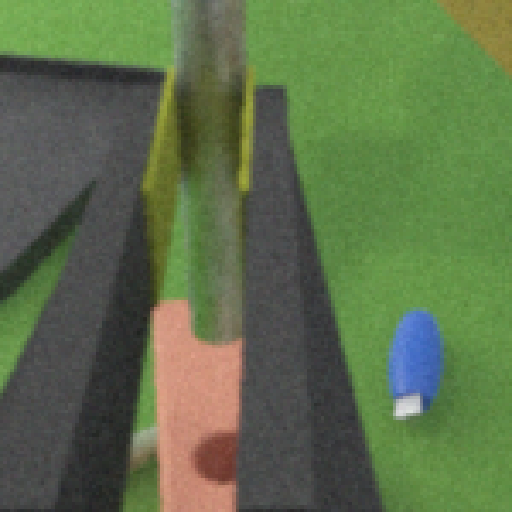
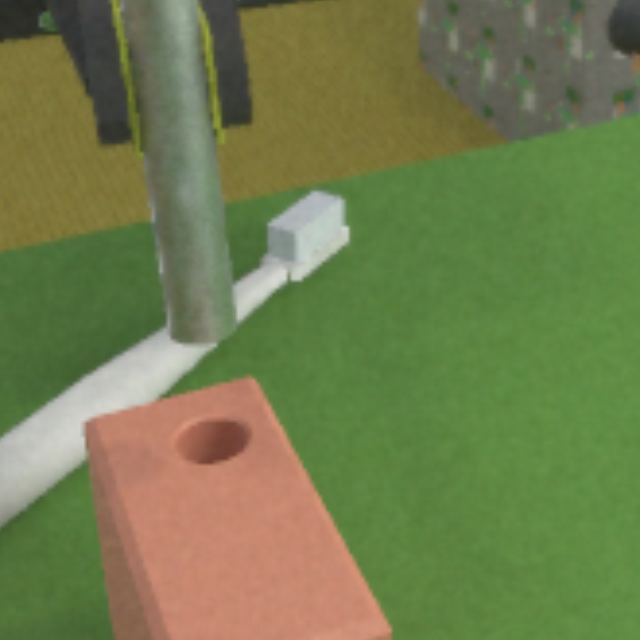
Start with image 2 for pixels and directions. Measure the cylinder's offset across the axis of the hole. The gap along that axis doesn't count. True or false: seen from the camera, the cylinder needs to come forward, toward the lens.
False
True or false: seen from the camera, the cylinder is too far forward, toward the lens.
True
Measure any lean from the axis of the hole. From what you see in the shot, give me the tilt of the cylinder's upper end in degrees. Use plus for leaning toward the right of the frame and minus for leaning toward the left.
-2°
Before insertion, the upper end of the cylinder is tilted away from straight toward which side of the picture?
Left
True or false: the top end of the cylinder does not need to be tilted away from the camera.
True
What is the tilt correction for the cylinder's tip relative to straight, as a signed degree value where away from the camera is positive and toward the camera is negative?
+3°
